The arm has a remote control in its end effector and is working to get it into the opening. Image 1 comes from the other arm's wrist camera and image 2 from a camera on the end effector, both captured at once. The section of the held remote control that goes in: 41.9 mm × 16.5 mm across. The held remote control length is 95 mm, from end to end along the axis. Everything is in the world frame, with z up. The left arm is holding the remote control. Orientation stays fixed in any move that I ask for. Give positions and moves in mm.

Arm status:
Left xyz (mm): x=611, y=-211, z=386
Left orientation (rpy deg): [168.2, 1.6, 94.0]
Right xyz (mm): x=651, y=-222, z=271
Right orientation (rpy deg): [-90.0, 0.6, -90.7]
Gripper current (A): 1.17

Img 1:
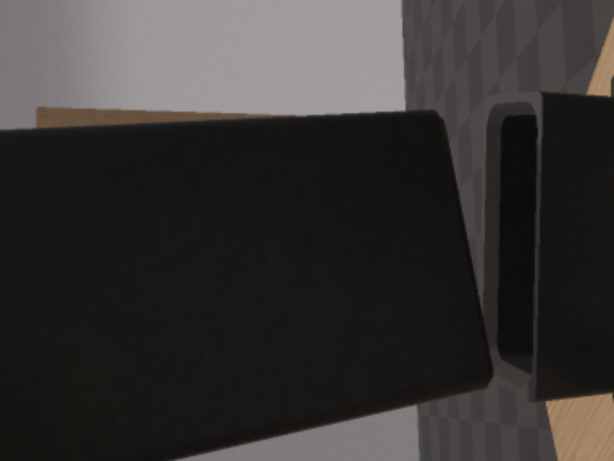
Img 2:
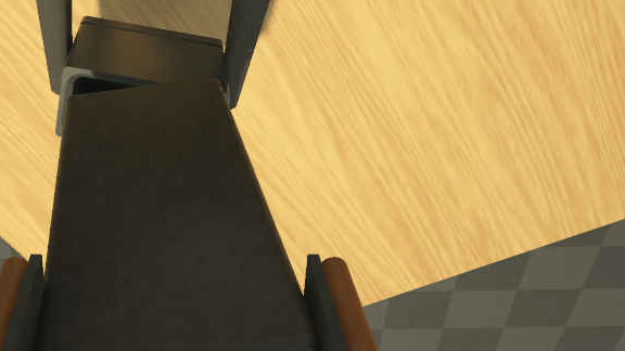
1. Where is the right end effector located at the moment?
x=651, y=-222, z=271
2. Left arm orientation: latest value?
[168.2, 1.6, 94.0]
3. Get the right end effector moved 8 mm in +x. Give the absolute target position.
x=659, y=-222, z=271
